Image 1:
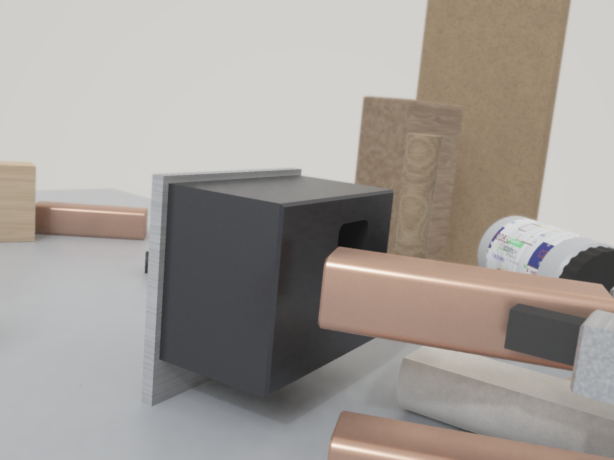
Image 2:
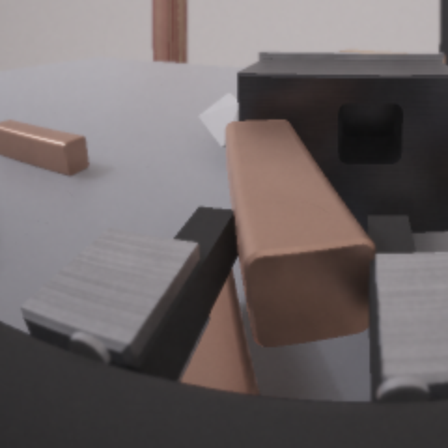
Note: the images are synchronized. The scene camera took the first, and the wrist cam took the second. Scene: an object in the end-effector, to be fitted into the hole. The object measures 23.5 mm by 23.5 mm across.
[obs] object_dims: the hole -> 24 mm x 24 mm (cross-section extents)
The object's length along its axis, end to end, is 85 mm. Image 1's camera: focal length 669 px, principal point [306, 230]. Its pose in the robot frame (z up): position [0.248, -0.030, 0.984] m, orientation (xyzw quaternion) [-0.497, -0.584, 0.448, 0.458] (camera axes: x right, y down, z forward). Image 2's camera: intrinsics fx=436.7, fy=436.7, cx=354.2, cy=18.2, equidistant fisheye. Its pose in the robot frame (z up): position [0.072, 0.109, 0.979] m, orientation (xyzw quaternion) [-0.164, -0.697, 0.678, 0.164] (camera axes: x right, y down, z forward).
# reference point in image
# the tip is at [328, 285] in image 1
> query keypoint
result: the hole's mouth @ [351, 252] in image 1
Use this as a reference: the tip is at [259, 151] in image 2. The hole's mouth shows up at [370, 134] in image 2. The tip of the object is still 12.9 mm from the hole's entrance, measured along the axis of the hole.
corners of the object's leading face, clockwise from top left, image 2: [226, 123], [288, 120], [290, 177], [230, 181]
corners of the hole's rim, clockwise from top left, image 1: [339, 224], [369, 218], [362, 277], [333, 287]
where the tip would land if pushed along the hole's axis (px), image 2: [266, 140]
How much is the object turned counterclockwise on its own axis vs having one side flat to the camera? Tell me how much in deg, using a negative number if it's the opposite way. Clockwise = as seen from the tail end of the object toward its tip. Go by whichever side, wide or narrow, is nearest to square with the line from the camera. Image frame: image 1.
+15
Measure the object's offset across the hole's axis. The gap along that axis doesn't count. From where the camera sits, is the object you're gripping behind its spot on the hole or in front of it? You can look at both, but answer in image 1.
In front
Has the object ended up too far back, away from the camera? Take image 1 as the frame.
No
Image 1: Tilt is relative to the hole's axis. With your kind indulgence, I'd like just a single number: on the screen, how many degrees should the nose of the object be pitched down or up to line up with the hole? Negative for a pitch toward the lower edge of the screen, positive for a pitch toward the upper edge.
+4°
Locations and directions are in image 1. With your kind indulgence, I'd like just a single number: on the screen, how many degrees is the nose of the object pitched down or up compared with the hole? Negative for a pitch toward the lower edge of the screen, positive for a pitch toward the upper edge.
-4°
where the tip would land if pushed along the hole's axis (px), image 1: [295, 277]
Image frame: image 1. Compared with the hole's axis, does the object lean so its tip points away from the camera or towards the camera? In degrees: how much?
towards, 18°
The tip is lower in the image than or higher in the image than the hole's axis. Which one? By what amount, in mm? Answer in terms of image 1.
lower, 13 mm
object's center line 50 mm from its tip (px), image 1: [484, 310]
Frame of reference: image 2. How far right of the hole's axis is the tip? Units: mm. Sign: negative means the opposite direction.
-37
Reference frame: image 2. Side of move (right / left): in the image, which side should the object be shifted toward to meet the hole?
Right
